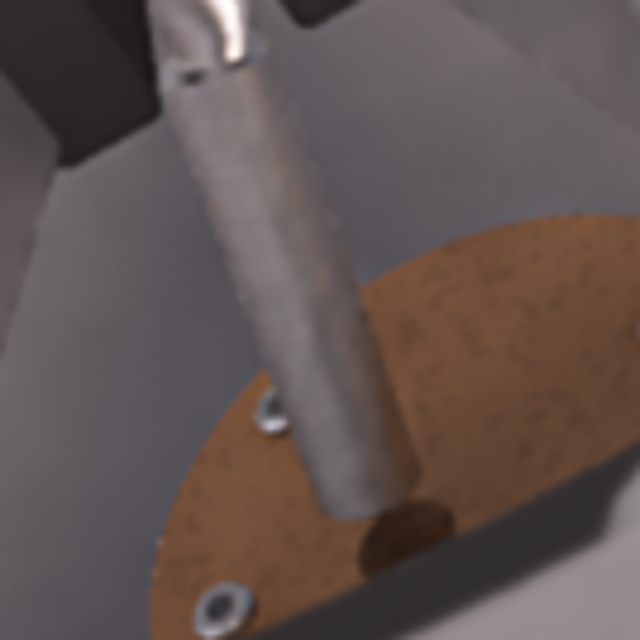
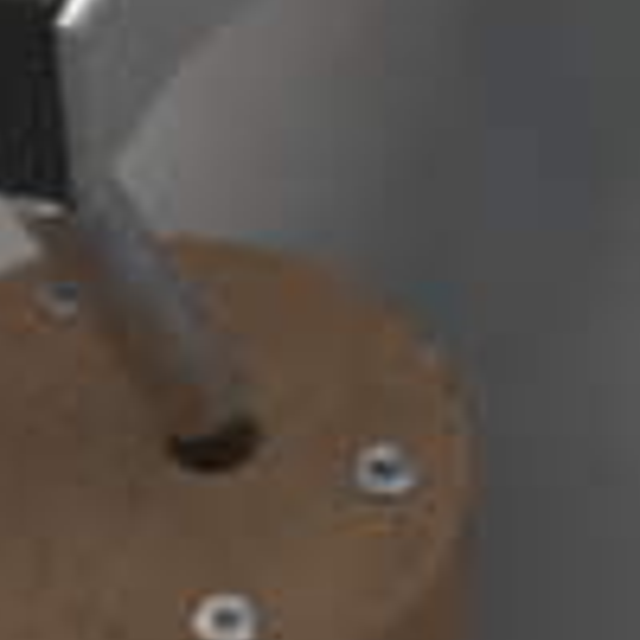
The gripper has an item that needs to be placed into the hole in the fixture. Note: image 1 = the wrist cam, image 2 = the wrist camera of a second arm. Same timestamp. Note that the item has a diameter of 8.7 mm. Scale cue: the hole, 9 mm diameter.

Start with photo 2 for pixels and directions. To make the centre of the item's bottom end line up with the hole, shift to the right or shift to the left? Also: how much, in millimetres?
0.5 mm right
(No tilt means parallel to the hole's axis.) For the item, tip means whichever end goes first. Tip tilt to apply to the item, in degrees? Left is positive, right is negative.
+17°
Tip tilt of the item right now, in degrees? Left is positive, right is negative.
-17°
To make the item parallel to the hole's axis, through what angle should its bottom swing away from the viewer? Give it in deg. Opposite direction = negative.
-10
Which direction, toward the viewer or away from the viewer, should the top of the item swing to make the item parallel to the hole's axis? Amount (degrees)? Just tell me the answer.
10° away
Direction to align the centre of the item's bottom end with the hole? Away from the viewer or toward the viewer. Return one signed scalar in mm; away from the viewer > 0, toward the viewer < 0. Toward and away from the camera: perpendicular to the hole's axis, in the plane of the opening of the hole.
0.9
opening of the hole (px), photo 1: (406, 544)
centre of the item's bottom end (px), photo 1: (372, 495)
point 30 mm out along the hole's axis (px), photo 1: (215, 319)
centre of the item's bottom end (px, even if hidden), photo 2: (204, 402)
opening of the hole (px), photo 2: (212, 437)
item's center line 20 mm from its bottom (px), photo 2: (126, 287)
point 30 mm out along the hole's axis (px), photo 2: (196, 202)
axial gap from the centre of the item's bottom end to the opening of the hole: 5.9 mm
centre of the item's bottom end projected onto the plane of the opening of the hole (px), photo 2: (207, 445)
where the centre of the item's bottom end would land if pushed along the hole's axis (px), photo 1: (406, 534)
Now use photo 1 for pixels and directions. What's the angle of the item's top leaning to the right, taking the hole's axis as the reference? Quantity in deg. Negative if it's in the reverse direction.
17
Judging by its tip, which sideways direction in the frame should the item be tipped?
Right
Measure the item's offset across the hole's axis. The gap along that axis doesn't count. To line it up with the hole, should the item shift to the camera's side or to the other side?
the camera's side
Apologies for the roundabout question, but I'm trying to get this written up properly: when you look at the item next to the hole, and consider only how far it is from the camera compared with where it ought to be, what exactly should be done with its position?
Move it closer to the camera
